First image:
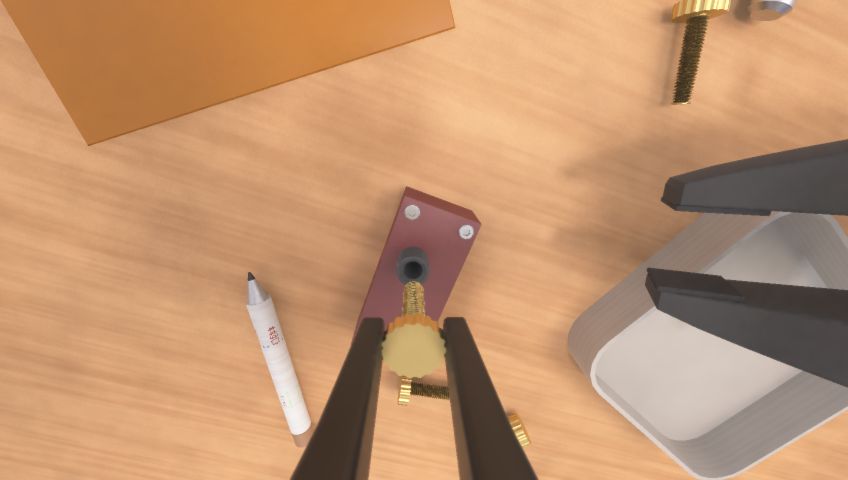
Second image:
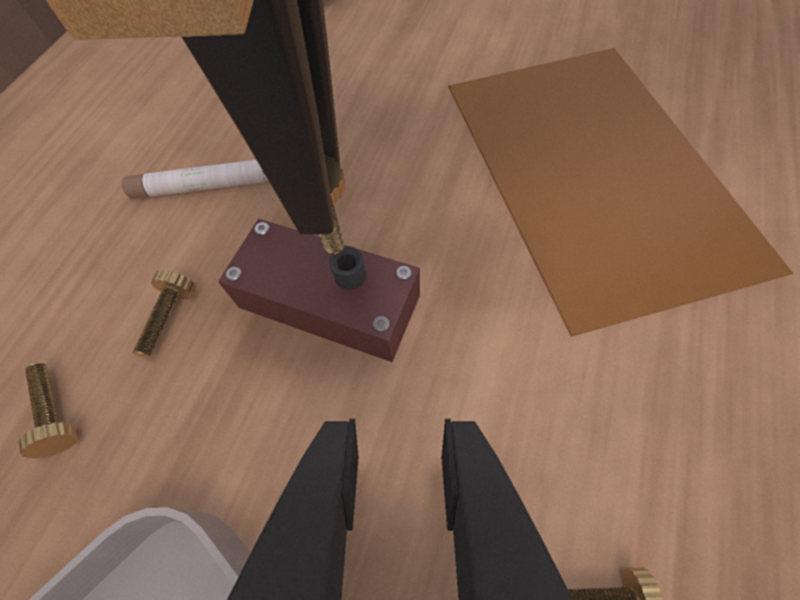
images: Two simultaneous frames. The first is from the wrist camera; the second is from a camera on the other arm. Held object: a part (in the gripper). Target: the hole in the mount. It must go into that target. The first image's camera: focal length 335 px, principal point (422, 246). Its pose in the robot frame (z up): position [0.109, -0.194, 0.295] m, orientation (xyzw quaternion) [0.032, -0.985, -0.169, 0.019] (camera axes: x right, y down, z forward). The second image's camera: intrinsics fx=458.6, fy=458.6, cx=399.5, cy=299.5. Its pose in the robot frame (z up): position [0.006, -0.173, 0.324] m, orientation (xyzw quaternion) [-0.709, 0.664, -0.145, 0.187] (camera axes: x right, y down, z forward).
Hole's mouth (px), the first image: (413, 271)
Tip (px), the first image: (413, 289)
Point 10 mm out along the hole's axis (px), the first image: (413, 281)
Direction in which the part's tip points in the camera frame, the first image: [-0.03, -0.33, 0.94]
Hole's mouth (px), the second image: (346, 260)
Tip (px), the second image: (334, 245)
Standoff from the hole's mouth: 11 mm
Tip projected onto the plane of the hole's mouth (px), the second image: (338, 260)
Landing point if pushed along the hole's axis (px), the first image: (413, 278)
